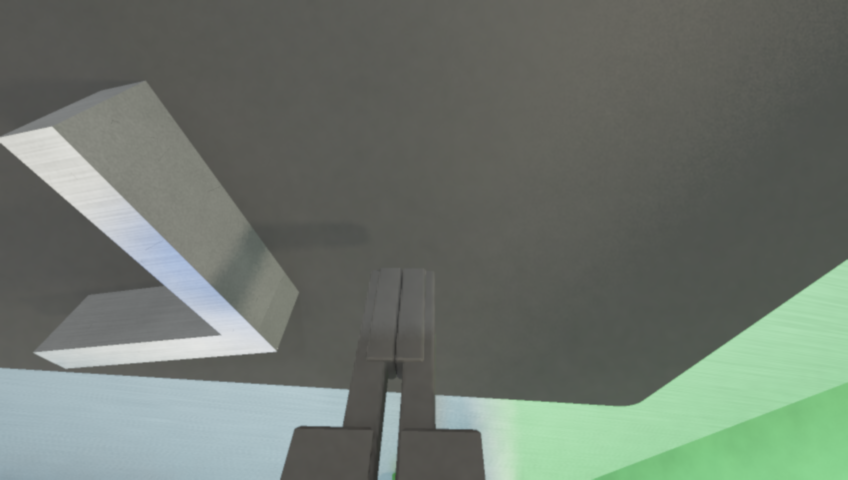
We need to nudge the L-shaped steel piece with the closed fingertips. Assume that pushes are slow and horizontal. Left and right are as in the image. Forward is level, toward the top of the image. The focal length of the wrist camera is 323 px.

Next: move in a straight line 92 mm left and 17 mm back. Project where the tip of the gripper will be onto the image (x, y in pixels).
(189, 301)

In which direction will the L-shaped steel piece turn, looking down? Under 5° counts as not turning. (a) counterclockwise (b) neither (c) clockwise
b
